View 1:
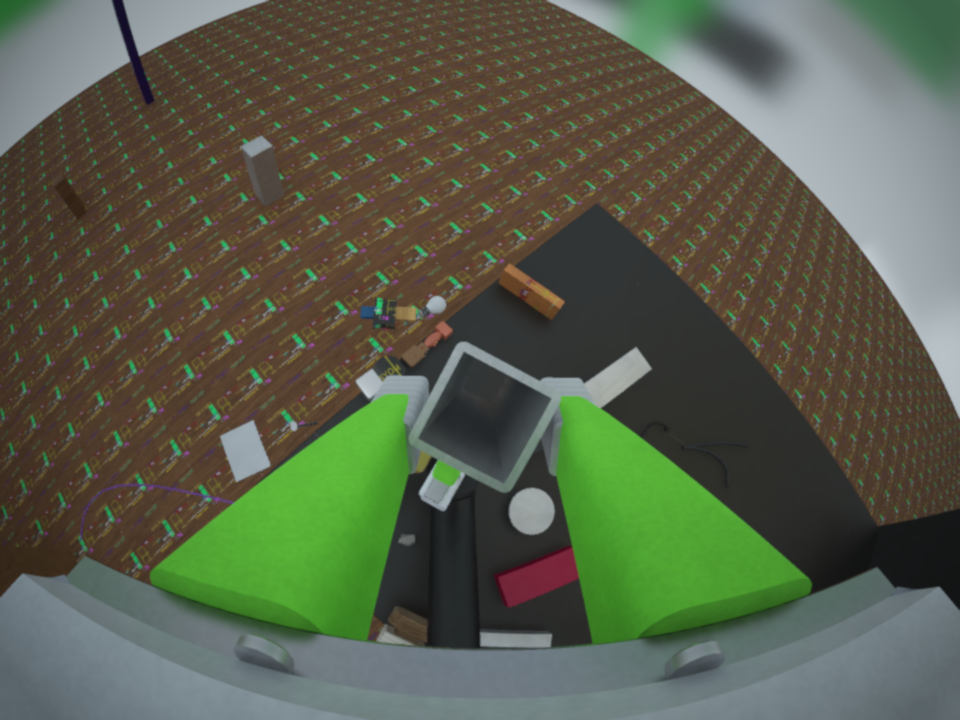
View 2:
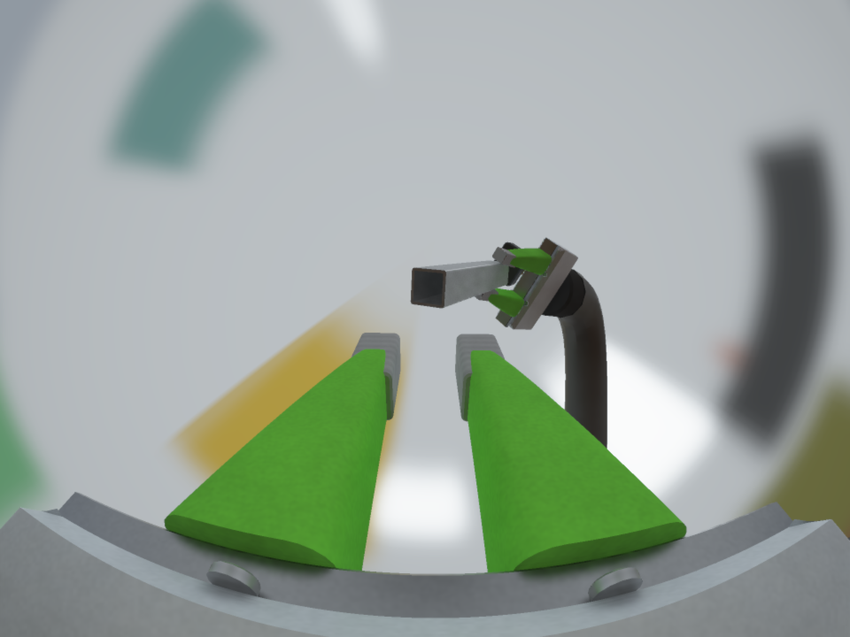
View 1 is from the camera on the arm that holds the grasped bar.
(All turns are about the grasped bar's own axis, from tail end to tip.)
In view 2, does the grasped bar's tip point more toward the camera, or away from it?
Toward

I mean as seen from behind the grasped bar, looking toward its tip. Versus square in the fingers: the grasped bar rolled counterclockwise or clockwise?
Clockwise
